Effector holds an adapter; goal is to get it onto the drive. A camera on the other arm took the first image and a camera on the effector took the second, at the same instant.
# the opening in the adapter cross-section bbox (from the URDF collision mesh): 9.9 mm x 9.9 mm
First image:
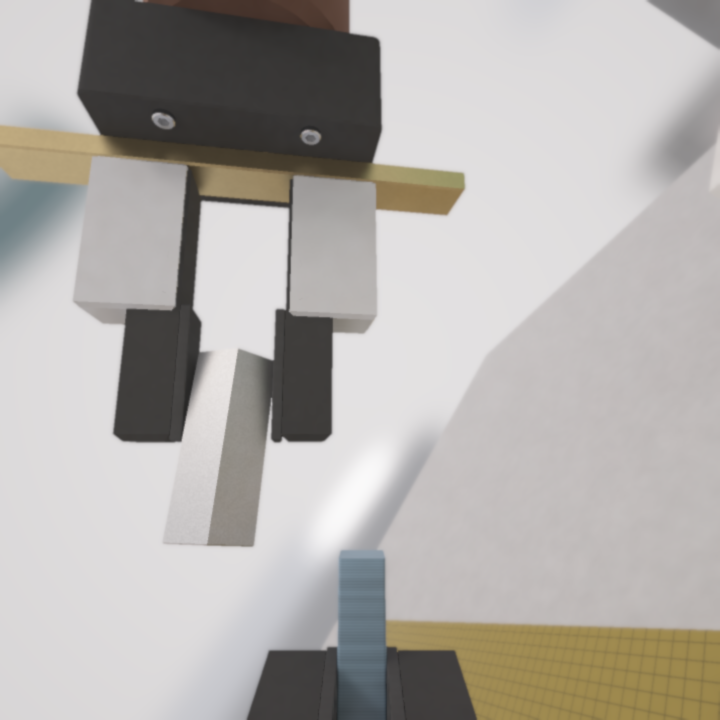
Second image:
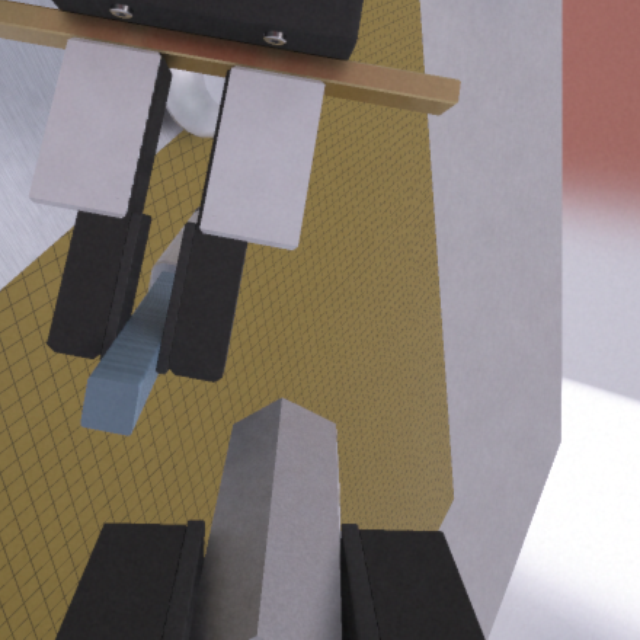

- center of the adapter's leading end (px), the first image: (210, 545)
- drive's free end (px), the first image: (361, 554)
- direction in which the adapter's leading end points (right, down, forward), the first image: [-0.03, 0.92, -0.39]
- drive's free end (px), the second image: (109, 406)
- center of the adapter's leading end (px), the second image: (286, 449)
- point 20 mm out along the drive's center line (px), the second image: (72, 472)
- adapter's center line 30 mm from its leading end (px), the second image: (272, 610)
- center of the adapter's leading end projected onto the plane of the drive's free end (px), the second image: (286, 444)
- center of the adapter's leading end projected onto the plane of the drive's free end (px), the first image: (210, 553)
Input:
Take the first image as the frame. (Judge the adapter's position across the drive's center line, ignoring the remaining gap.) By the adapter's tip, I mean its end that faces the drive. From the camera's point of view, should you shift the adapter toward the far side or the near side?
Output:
The near side
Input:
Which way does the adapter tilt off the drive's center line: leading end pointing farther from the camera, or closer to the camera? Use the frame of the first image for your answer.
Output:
closer
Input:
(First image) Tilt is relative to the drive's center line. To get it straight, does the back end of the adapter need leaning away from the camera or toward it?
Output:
Toward the camera
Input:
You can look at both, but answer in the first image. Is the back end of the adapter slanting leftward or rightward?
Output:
It slants rightward.
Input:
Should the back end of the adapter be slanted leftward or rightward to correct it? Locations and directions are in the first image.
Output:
It should be slanted leftward.
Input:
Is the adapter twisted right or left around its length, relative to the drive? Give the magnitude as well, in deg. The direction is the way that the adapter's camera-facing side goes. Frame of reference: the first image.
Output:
right, 14 degrees
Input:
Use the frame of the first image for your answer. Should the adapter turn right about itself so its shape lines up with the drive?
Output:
no
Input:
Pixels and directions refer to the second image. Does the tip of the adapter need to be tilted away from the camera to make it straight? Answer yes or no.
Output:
yes
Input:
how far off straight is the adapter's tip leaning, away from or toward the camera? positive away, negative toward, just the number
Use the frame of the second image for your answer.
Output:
-9°
